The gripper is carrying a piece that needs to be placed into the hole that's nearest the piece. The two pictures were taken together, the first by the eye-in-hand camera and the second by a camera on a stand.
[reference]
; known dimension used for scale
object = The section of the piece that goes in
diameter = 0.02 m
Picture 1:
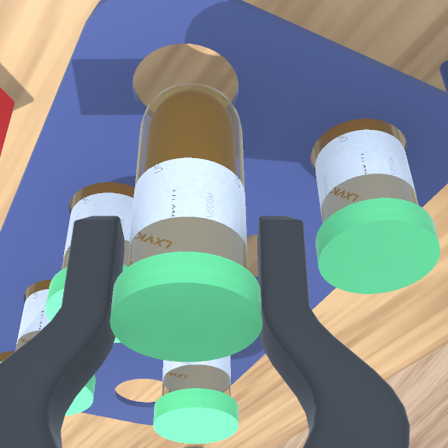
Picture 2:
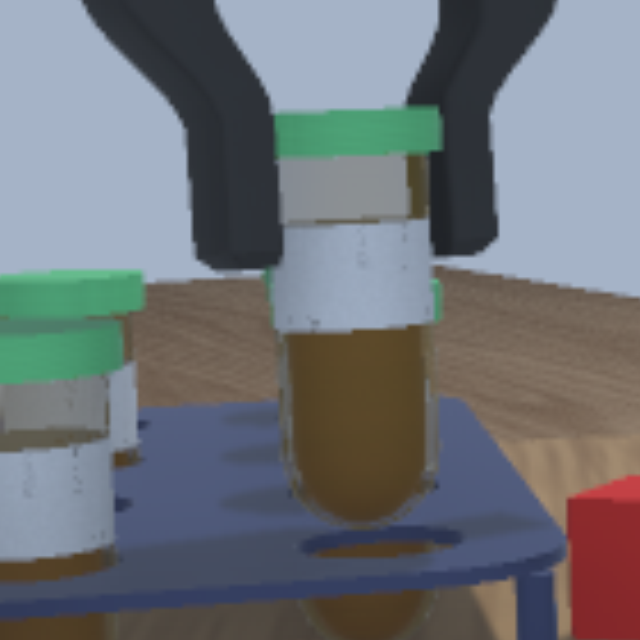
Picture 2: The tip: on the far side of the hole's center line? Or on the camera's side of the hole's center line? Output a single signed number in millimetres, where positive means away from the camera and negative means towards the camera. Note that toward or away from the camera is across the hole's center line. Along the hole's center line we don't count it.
+1.0
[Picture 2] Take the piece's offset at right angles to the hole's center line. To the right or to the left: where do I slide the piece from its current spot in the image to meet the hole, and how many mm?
To the right, 2.0 mm
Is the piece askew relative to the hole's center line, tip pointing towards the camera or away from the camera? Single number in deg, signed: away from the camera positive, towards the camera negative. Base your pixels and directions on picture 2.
-1
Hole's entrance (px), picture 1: (185, 88)
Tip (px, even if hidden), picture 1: (192, 101)
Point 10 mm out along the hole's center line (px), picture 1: (184, 120)
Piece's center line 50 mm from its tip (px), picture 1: (187, 308)
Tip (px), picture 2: (365, 527)
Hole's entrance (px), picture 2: (382, 541)
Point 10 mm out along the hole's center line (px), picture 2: (378, 464)
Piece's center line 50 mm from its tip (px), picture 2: (345, 135)
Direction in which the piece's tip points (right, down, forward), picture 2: [0.04, 1.00, 0.05]
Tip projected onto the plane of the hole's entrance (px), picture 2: (365, 541)
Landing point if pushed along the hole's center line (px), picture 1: (192, 95)
